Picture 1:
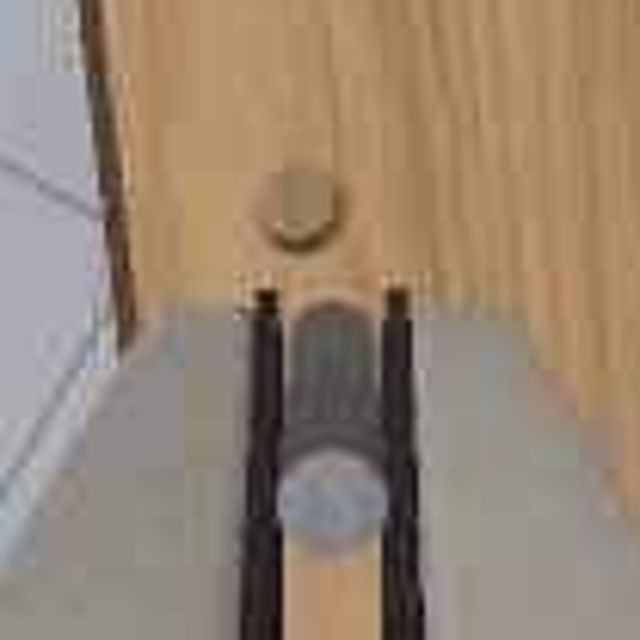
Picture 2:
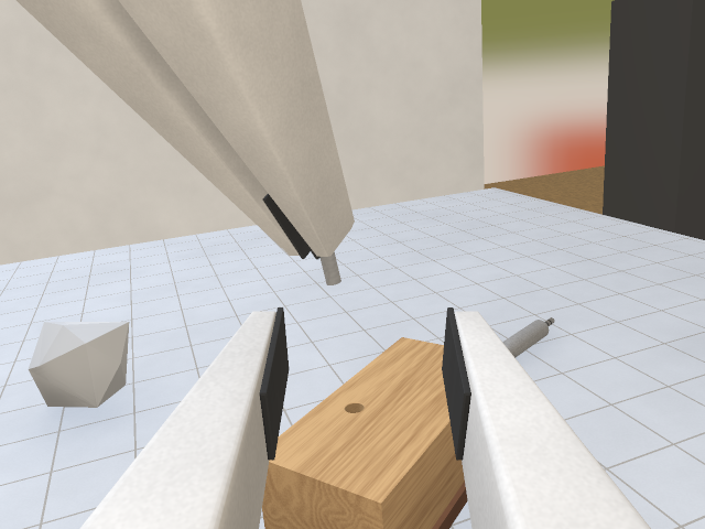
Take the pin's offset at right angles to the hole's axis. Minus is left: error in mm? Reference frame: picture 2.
-3.0 mm
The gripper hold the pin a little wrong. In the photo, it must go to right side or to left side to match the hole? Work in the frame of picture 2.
Right side
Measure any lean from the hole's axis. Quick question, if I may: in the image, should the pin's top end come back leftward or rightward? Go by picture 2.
It should come back 8° rightward.
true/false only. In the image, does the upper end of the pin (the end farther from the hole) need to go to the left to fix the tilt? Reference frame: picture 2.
false
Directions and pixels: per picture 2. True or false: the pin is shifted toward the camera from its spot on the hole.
False
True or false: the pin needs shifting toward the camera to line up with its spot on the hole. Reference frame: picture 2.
True
